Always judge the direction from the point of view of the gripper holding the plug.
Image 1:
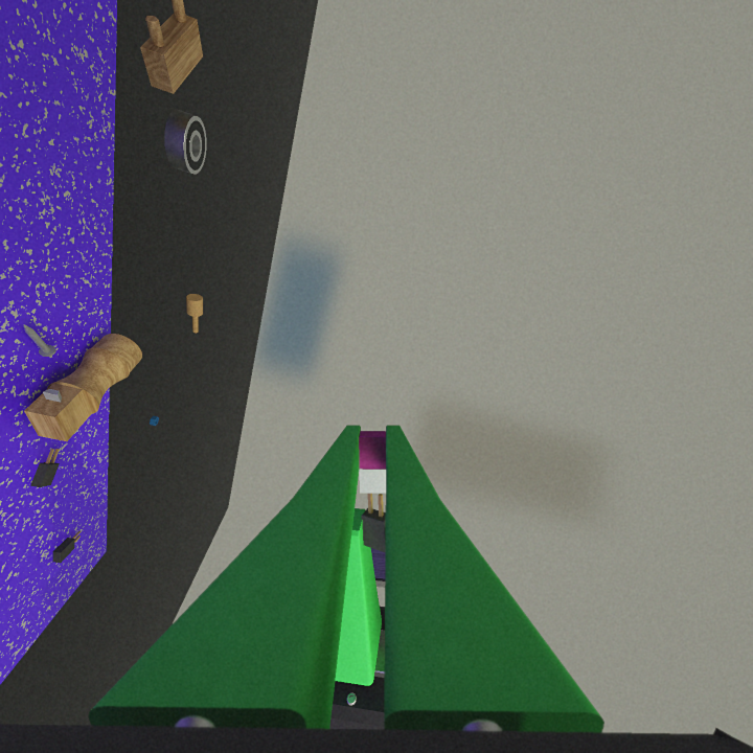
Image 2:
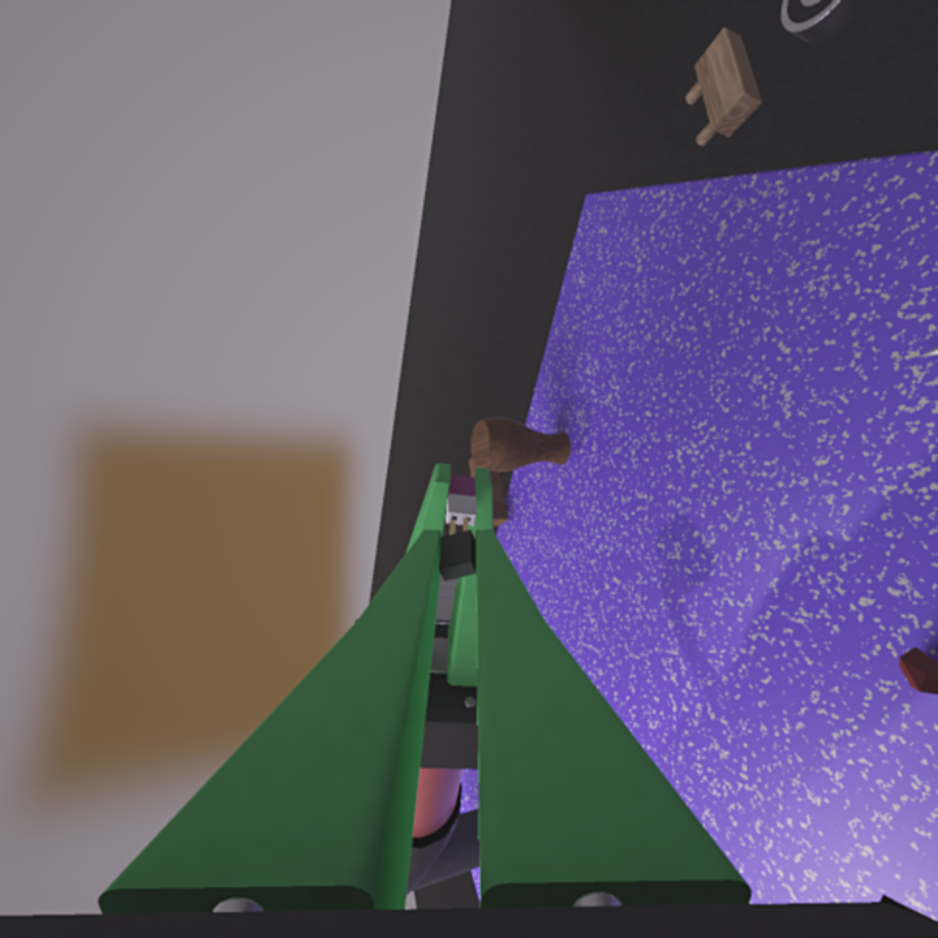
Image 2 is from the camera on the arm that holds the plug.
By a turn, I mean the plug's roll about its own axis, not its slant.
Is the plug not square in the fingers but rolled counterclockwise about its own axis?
Yes
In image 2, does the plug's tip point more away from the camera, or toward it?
Away
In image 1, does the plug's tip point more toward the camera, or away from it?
Toward
